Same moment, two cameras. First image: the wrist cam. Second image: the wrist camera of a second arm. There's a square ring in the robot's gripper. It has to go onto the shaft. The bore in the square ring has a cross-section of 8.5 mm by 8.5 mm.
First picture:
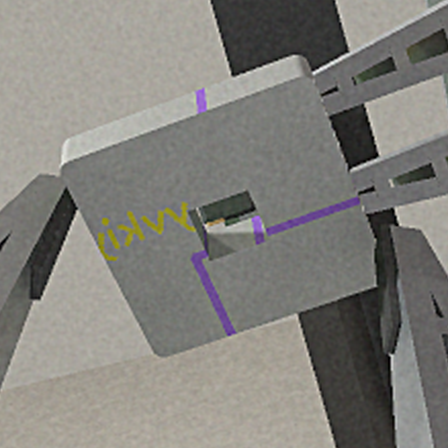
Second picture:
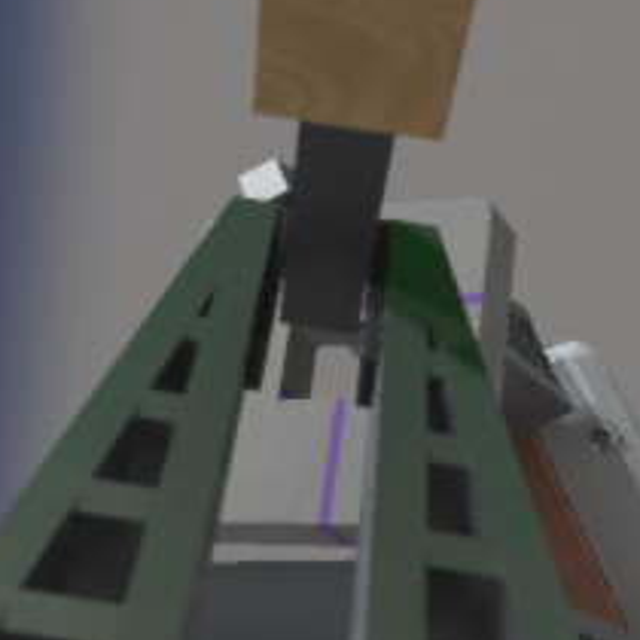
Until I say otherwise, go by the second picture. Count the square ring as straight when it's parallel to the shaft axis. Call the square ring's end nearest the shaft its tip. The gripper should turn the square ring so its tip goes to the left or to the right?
So the tip goes to the right.

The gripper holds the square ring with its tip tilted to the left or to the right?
The tip is tilted to the left.

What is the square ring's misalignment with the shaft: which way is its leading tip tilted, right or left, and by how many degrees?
Left, 28 degrees

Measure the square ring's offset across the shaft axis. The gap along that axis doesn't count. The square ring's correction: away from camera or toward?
Away from the camera.

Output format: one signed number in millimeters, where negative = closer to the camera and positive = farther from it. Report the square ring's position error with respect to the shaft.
-1.4

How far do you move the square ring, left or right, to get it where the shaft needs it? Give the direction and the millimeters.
0.8 mm left
